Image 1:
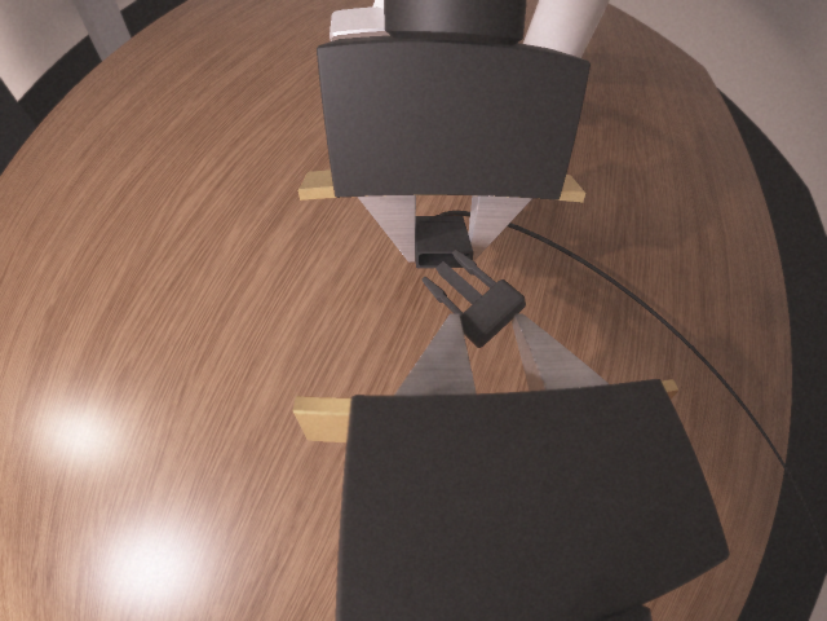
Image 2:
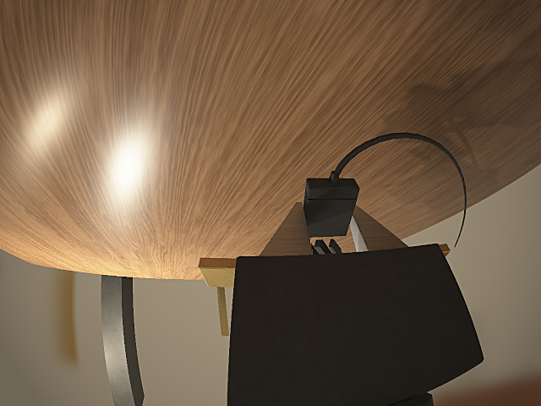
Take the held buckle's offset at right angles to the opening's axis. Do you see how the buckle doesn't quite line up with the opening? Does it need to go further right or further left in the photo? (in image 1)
It needs to go further right.

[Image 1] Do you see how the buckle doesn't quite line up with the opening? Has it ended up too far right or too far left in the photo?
It's ended up too far left.

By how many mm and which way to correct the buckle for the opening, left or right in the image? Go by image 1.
2 mm right

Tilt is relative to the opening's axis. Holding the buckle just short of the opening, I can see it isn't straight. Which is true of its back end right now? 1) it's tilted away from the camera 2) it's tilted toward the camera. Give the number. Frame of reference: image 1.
1

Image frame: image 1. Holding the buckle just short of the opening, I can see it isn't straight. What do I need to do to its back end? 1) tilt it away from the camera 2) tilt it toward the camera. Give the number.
2

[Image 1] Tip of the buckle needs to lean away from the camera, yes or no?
Yes

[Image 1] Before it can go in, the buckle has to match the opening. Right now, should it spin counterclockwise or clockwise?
clockwise

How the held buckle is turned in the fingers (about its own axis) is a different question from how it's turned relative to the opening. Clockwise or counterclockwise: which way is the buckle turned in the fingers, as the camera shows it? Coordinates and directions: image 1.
counterclockwise

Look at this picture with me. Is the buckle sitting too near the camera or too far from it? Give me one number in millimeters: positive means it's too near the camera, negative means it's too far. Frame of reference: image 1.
+3 mm

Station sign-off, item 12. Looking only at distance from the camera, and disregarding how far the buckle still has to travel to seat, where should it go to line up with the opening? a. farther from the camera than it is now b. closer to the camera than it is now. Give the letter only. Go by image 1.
a

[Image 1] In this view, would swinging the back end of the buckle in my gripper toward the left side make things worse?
No

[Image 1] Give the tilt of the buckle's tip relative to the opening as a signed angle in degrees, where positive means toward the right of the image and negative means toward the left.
-31°
